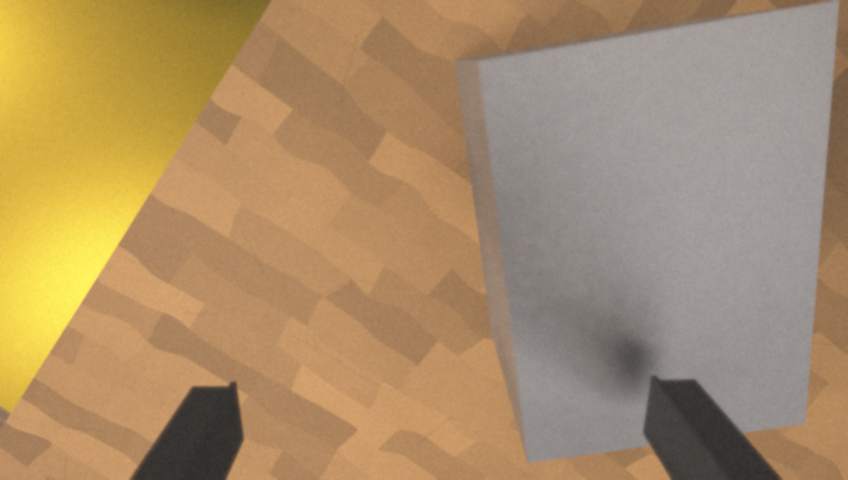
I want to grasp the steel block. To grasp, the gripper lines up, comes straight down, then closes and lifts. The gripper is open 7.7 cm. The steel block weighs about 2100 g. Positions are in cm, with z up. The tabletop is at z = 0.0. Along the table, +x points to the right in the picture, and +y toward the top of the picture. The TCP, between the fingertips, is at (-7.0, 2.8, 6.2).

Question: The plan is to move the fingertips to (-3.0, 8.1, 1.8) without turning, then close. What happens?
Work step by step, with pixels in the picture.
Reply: Open fingertips: (447, 99) and (773, 97)
Their height above the table: 1.8 cm
Way in: clear.
The fingers overlap it by 3.8 cm from their tips.
Width at the pads: 5.9 cm
Once gripped, the pads press on it about 5° from head-on.
Weight: about 2100 g
Center of mass: (609, 221), 2.8 cm horizontally from the middle of where it's gripped
That's more twist than the pads can resist.
Answer: It swings in the fingers, since they grip too far from its center of mass.
